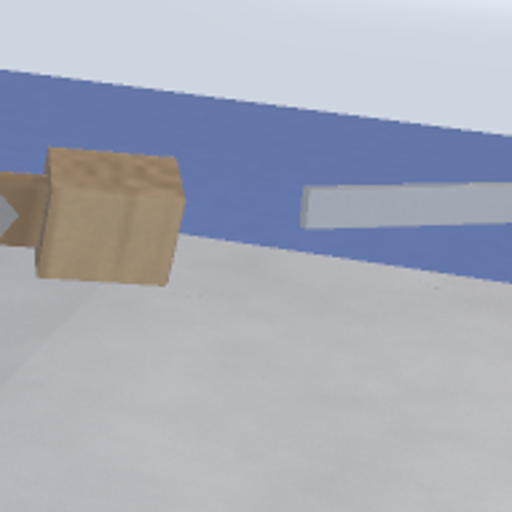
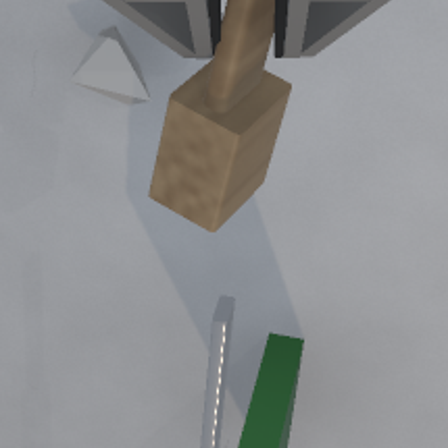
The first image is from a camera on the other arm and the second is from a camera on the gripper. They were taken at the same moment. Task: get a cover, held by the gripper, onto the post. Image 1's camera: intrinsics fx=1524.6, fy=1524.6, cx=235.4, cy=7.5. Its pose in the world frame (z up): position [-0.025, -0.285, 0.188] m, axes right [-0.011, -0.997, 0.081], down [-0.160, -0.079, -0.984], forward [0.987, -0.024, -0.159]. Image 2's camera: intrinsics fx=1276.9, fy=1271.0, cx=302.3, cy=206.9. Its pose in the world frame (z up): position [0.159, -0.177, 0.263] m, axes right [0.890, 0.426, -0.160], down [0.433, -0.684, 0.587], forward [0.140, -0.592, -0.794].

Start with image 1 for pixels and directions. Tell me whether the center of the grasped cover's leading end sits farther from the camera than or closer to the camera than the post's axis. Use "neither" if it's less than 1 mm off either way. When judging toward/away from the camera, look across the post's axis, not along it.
Closer

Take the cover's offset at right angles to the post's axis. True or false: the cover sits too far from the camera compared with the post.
False

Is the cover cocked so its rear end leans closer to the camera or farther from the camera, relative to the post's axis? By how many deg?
6° farther

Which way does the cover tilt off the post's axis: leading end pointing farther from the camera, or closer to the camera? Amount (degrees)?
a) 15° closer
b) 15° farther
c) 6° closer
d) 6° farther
c

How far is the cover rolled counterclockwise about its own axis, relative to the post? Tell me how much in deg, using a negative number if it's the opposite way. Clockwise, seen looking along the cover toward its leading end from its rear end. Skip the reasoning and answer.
-18

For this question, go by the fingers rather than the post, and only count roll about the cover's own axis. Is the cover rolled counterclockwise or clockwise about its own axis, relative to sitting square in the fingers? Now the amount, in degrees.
31° clockwise
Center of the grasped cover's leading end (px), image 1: (172, 221)
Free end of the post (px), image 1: (304, 207)
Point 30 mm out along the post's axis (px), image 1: (96, 213)
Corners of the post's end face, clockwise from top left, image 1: (303, 185), (309, 190), (305, 230), (299, 225)
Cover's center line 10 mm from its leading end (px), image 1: (97, 216)
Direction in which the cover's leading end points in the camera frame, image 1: [0.97, 0.11, 0.23]
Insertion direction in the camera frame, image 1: [0.94, 0.02, 0.35]
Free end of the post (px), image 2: (223, 308)
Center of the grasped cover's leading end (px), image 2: (207, 189)
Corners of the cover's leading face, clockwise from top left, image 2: (145, 197), (201, 146), (265, 182), (213, 235)
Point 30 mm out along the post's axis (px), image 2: (240, 139)
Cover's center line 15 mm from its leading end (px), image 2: (228, 104)
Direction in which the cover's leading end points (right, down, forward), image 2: [-0.23, 0.72, 0.66]
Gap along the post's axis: 20.7 mm
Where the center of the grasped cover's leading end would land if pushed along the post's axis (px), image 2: (197, 302)
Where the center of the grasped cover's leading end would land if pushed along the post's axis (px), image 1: (315, 217)
